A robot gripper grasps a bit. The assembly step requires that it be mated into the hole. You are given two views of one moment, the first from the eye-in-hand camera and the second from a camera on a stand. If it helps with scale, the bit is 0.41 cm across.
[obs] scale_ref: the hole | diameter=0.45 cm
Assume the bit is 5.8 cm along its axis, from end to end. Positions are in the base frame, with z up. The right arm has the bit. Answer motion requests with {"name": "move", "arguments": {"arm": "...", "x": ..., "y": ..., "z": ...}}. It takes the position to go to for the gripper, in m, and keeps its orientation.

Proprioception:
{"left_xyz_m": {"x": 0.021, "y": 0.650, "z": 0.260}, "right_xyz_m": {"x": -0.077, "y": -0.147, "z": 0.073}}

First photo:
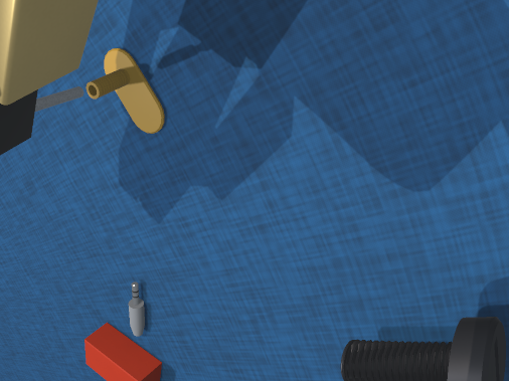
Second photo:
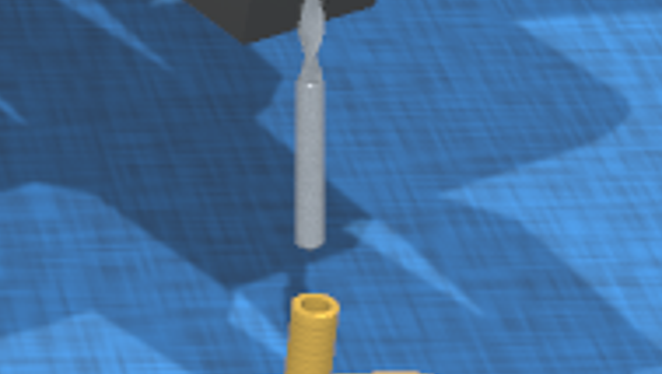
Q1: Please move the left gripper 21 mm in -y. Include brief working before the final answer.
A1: Now at {"x": 0.021, "y": 0.650, "z": 0.260}
Move by {"x": 0.000, "y": -0.021, "z": 0.000}
x: 0.021 + 0.000 = 0.021
y: 0.650 - 0.021 = 0.629
z: 0.260 + 0.000 = 0.260
Answer: {"name": "move", "arguments": {"arm": "left", "x": 0.021, "y": 0.629, "z": 0.260}}
